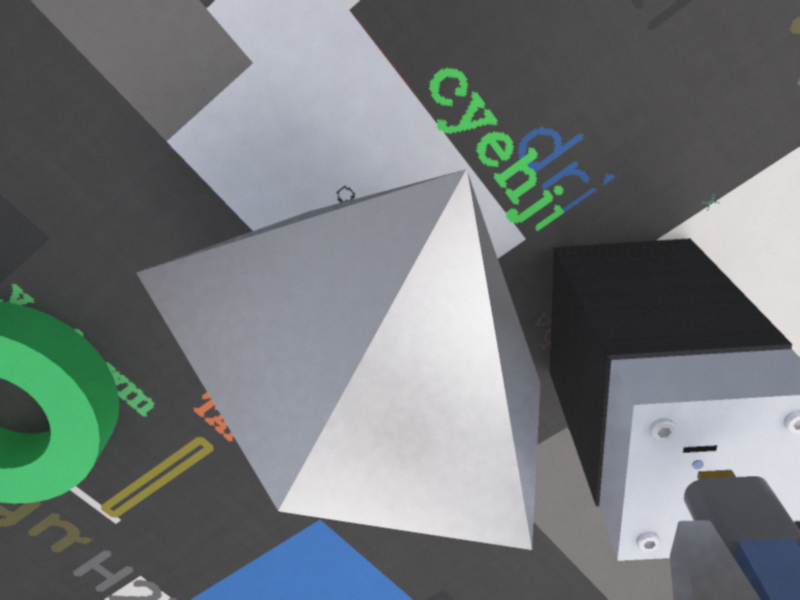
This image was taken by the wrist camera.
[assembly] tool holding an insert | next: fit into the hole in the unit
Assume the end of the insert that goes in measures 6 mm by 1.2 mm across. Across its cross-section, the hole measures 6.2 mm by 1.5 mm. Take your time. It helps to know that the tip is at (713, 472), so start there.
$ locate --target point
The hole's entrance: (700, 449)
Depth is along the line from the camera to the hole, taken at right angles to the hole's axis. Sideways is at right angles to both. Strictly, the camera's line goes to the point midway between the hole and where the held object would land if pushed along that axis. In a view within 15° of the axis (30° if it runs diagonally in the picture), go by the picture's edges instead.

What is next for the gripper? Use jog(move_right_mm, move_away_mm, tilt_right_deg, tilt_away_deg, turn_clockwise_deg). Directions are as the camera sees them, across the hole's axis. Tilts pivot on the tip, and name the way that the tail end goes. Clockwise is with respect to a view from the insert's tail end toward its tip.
jog(0.0, 0.0, 0, 0, 0)
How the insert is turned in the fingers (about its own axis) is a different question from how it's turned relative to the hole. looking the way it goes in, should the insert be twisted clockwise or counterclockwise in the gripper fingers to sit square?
clockwise
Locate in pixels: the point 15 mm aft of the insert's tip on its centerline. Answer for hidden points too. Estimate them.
(752, 538)
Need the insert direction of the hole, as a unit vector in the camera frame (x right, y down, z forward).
[0.00, -0.47, 0.89]
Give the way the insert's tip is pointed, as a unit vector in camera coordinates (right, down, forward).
[0.00, -0.46, 0.89]
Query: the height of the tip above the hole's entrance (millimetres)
6.4
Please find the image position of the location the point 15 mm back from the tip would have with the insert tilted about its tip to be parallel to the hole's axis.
(752, 538)
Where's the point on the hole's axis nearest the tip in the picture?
(714, 472)
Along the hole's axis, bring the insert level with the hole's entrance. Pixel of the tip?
(699, 449)
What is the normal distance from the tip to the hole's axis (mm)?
0.0
